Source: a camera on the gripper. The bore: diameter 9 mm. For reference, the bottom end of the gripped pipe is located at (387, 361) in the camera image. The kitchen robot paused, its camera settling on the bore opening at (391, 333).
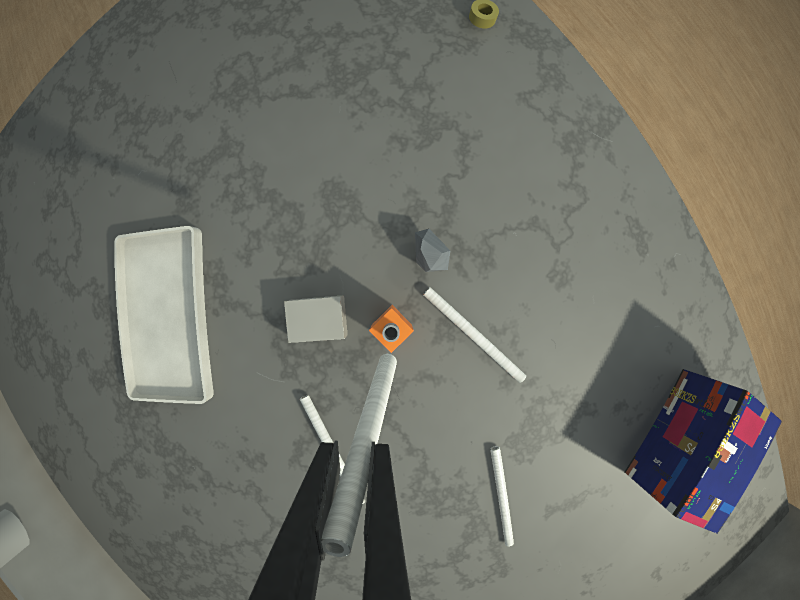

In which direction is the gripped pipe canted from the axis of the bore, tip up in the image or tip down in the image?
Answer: up
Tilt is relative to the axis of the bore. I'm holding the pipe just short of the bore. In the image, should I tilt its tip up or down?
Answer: Down
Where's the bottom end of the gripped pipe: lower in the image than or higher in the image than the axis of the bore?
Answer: lower
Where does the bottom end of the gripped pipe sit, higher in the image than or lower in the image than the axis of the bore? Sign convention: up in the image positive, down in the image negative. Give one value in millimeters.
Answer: -2.9
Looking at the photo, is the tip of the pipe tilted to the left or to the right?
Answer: To the right.
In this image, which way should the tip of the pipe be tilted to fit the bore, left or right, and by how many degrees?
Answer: Left, 6 degrees
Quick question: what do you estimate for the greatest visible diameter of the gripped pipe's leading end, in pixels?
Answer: 18 px
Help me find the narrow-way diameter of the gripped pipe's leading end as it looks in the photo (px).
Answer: 15 px
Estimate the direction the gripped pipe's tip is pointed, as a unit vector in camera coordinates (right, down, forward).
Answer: [0.10, -0.31, 0.94]
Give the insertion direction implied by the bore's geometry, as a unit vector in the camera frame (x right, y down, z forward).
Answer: [-0.01, -0.05, 1.00]
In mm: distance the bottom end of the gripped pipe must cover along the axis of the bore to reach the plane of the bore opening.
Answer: Unclear when looking along the axis: roughly 58 to 87 mm. A side view would help.
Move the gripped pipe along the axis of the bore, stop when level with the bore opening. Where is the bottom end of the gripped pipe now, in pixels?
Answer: (390, 337)
